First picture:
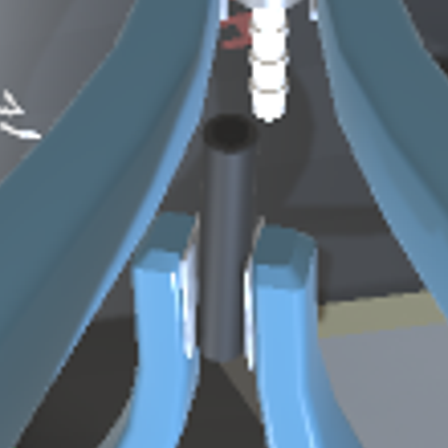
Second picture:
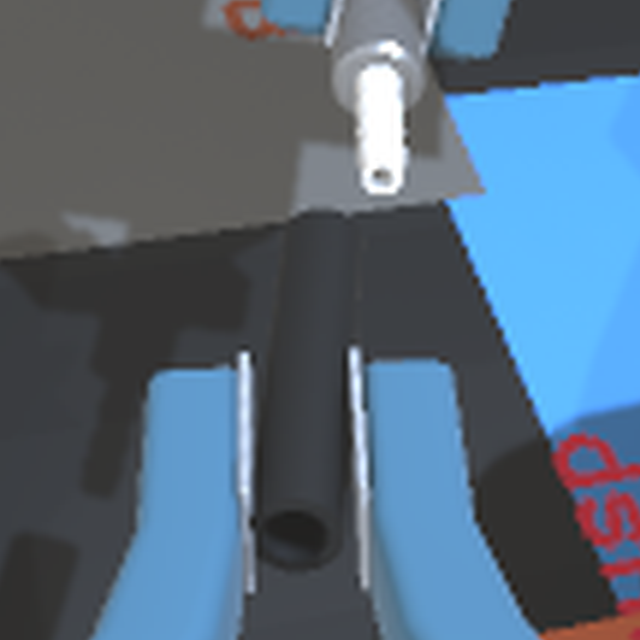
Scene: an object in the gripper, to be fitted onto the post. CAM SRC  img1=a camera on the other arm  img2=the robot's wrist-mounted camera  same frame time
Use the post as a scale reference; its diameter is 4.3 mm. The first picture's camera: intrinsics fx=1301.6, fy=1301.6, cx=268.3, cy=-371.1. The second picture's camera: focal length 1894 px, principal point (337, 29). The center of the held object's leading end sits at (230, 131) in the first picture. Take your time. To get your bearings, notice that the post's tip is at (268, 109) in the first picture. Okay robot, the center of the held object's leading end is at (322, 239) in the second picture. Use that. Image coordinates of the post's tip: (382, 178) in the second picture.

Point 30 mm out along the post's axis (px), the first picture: (268, 307)
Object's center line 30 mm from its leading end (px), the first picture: (222, 313)
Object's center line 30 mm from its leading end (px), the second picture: (299, 490)
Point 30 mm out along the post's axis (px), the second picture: (393, 401)
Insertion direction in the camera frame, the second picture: [0.00, -0.47, 0.88]
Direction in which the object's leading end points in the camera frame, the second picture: [0.05, -0.50, 0.87]
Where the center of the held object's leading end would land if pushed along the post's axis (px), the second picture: (323, 200)
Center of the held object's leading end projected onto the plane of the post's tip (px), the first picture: (230, 91)
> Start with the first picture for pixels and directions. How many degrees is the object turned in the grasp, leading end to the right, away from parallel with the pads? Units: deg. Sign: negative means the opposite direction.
5.0
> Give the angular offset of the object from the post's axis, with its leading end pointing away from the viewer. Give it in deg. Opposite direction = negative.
-2.4
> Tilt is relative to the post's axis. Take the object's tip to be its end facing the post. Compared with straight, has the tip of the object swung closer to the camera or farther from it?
closer
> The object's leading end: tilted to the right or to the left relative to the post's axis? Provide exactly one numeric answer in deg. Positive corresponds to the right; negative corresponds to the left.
2.5
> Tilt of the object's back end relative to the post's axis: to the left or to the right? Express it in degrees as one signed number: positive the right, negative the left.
-2.5
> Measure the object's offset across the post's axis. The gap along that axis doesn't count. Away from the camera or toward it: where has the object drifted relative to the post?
Away from it
